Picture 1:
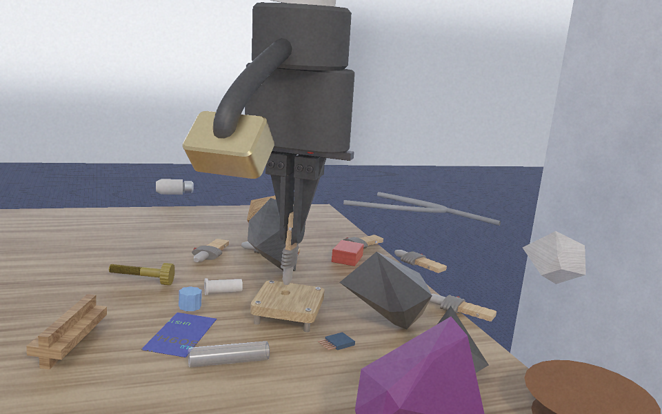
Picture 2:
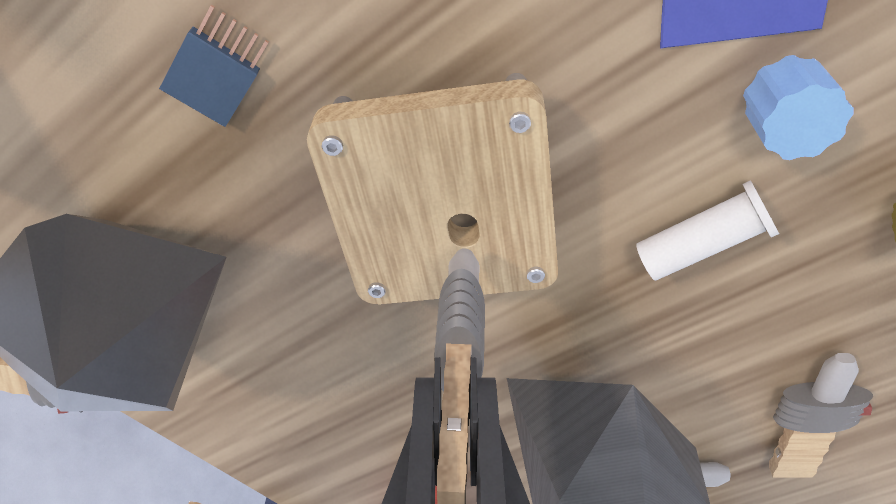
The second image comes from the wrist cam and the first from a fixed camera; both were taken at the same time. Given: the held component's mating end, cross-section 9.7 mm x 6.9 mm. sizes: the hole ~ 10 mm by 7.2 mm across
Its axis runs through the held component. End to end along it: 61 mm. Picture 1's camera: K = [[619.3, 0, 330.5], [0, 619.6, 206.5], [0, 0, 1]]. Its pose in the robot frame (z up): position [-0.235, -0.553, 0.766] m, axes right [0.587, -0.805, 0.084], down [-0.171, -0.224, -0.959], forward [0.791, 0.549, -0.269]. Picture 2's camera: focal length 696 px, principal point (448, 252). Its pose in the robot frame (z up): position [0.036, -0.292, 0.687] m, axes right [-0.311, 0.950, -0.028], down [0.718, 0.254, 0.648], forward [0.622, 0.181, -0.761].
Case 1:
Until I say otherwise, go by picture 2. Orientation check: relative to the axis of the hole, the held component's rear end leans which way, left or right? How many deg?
Left, 2°
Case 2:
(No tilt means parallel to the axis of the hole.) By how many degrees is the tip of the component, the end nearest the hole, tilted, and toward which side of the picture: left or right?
2° to the right
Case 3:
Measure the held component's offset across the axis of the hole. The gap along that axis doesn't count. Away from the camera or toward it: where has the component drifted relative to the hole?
Away from it
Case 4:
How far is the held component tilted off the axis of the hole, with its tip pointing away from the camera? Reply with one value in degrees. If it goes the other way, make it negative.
-4
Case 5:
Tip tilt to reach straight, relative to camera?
4° away from the camera.
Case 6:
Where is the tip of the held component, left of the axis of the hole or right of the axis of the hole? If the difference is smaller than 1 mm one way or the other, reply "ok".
ok
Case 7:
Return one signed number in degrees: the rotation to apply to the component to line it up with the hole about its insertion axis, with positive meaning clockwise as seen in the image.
-9
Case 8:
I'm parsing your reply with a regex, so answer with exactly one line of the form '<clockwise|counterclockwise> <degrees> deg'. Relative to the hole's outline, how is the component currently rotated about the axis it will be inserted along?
clockwise 9 deg
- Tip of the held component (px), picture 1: (286, 283)
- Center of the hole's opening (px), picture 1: (285, 292)
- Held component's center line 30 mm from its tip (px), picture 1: (290, 249)
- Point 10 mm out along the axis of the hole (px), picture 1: (286, 281)
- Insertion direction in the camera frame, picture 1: [-0.08, 0.96, 0.27]
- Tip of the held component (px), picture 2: (464, 257)
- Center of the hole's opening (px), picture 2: (463, 231)
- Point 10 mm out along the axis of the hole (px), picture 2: (463, 258)
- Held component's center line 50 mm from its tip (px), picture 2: (454, 453)
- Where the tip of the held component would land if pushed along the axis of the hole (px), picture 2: (465, 238)
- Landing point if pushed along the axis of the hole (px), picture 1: (286, 291)
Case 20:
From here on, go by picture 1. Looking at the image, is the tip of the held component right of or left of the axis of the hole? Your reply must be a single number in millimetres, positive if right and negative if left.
0.4
